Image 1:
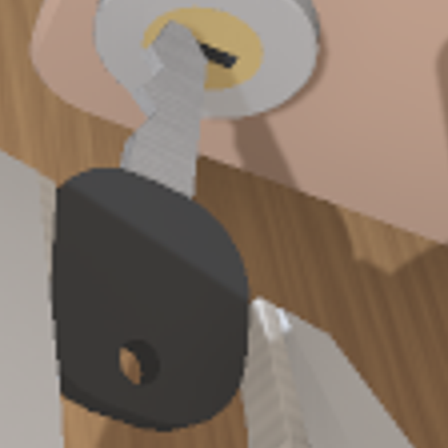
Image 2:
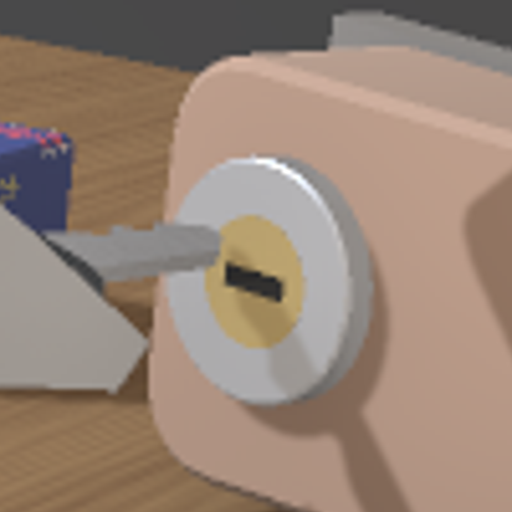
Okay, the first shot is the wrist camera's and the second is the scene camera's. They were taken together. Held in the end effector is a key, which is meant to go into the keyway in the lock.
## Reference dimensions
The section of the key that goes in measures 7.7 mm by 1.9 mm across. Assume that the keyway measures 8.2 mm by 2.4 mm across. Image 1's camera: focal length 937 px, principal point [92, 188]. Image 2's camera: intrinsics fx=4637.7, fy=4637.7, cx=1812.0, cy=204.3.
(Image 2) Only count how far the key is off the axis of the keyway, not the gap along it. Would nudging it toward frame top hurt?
Yes
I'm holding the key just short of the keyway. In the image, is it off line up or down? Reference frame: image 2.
up
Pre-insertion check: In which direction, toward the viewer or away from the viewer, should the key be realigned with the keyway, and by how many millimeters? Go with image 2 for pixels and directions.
Toward the viewer, 3 mm
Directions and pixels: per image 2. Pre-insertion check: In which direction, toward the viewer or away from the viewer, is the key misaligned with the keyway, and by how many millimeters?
Away from the viewer, 3 mm
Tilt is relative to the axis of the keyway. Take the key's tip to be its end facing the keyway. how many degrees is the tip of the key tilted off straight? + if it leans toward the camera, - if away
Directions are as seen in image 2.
-3.1°
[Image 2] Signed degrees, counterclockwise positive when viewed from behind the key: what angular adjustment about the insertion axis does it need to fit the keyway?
+13.0
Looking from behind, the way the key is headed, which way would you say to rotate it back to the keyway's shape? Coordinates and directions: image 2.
Counterclockwise.
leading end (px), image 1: [175, 28]
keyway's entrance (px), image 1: [202, 50]
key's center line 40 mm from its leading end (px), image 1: [129, 376]
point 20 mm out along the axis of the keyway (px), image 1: [175, 195]
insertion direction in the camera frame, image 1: [0.20, -0.82, 0.54]
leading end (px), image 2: [211, 238]
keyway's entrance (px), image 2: [254, 282]
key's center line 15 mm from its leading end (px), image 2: [102, 254]
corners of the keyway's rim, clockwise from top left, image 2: [226, 261], [285, 280], [282, 303], [223, 284]
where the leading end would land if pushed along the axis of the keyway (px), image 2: [225, 237]
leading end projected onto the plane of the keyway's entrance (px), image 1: [178, 16]
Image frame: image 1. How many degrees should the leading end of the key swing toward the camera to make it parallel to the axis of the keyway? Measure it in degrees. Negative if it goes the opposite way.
-1.1
